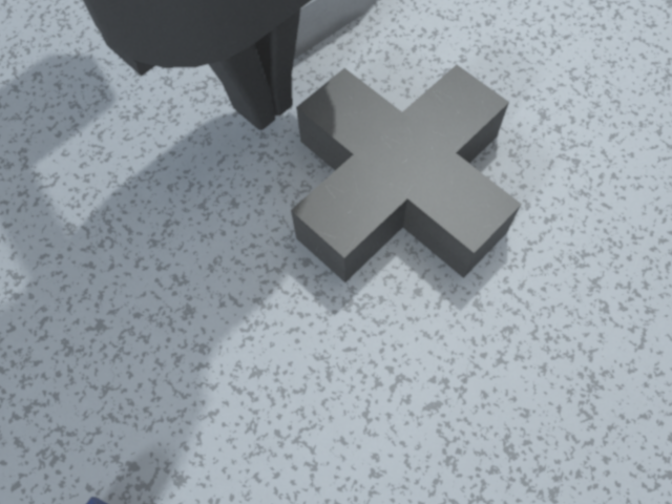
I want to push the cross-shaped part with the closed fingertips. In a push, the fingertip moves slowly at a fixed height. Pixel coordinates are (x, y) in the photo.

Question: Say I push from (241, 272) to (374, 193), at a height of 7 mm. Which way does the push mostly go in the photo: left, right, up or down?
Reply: right

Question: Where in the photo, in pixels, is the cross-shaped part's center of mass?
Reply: (402, 170)

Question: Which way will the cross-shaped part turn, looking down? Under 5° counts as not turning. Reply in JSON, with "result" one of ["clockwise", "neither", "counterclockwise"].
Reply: {"result": "neither"}
